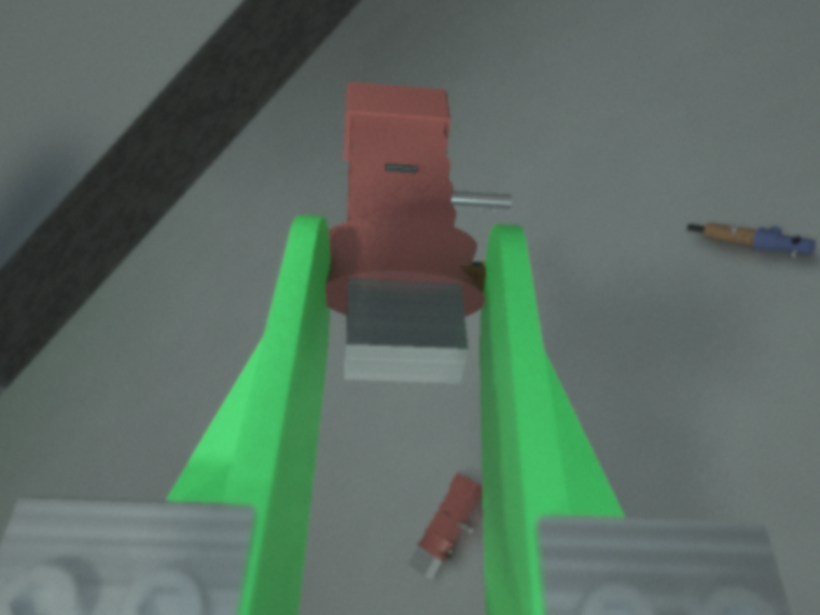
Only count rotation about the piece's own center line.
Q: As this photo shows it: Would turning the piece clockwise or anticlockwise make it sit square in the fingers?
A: Anticlockwise
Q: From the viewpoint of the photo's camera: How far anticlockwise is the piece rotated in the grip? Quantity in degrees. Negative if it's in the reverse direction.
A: -4
